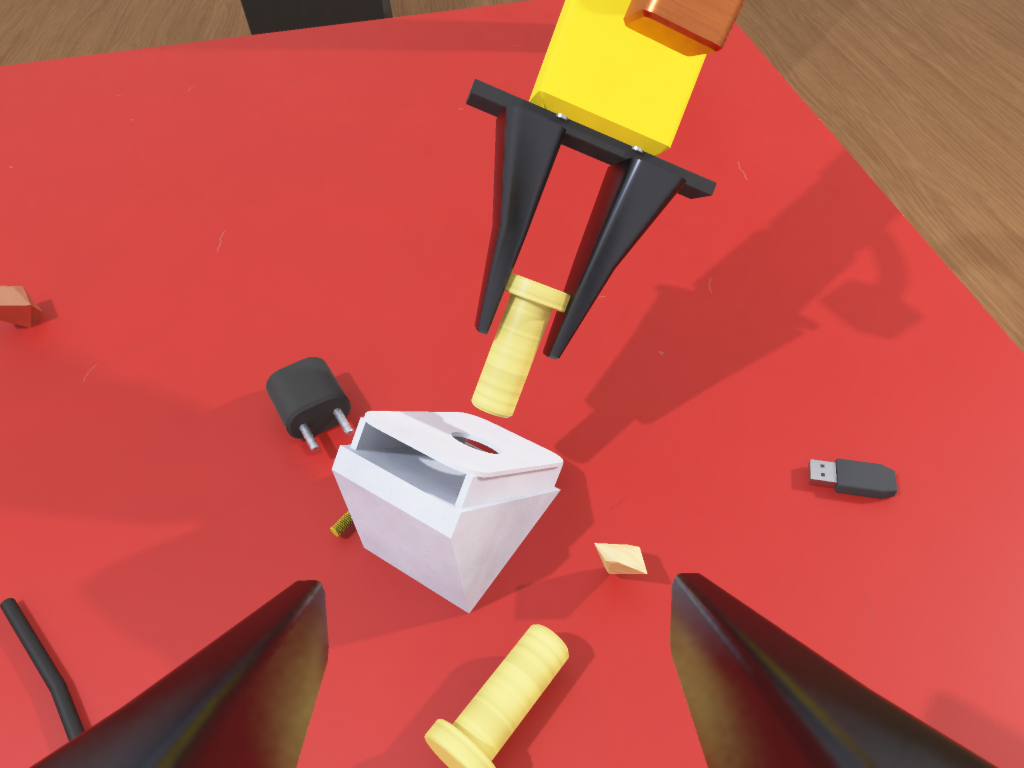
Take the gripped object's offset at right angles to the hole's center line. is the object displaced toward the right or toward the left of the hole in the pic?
toward the right
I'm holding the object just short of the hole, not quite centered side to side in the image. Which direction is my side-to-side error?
Rightward.
